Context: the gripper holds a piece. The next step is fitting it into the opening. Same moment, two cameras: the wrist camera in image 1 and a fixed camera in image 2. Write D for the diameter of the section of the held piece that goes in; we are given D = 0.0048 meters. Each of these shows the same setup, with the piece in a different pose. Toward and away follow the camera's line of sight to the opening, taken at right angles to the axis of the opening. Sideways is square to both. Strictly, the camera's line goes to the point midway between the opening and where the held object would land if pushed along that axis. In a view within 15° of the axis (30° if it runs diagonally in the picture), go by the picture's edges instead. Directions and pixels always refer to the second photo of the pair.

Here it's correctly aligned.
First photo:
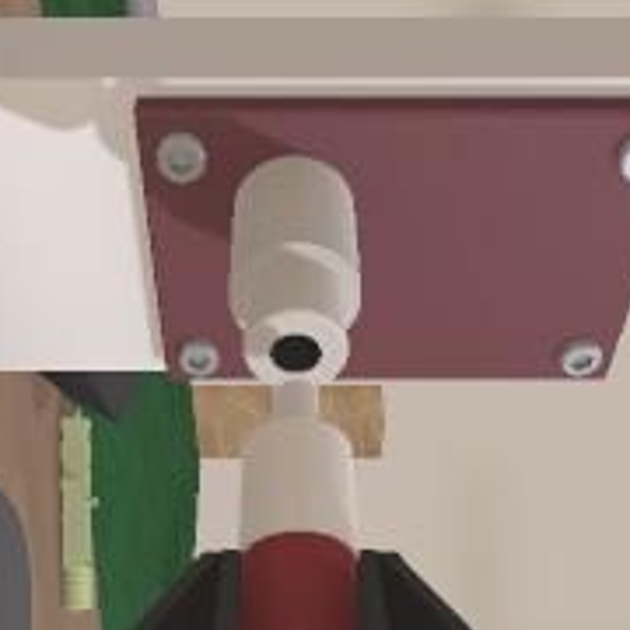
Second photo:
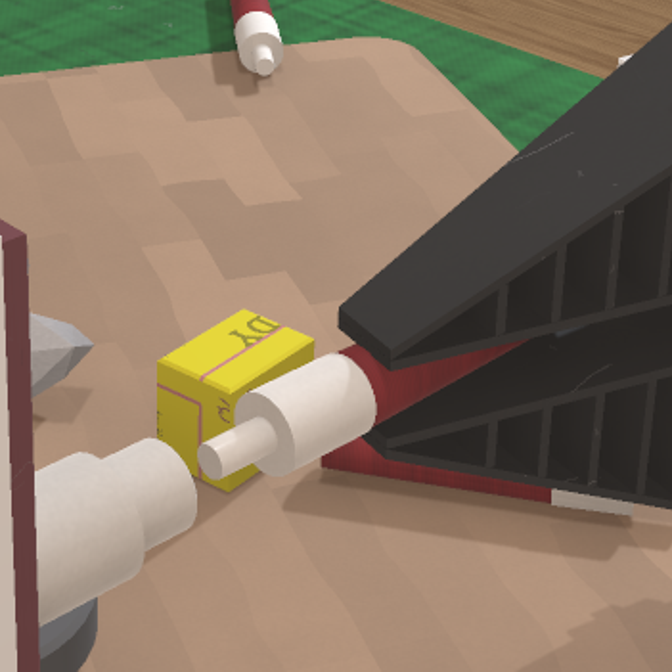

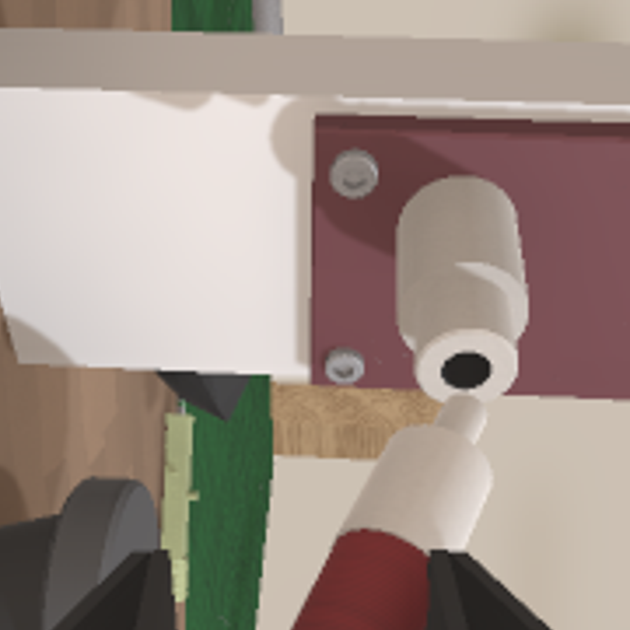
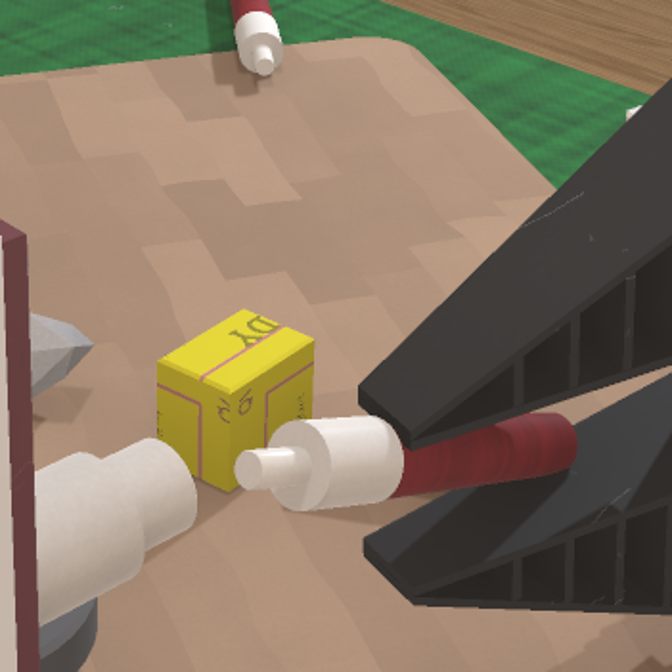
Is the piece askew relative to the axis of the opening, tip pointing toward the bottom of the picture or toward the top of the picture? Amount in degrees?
15° up
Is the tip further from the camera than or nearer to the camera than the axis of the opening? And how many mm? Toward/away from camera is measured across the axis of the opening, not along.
2 mm nearer
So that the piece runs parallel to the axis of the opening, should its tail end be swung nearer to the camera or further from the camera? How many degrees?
14° nearer
